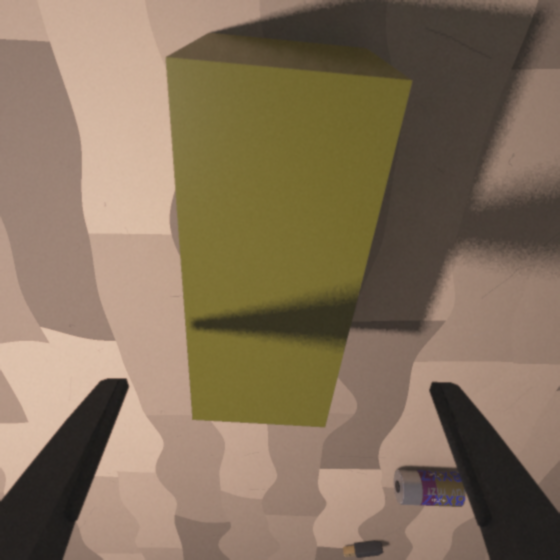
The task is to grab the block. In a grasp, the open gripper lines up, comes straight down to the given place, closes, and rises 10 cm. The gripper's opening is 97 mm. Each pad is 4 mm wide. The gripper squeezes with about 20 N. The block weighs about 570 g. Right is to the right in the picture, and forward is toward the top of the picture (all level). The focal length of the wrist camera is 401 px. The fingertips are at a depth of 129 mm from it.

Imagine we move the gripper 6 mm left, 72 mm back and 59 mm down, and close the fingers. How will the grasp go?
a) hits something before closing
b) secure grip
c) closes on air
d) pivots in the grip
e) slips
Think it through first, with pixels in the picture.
Open fingertips: (180, 384) and (358, 386)
Their height above the table: 38 mm
Way in: clear.
Between the pads: nothing. They close 7 mm to the side of it.
Answer: c
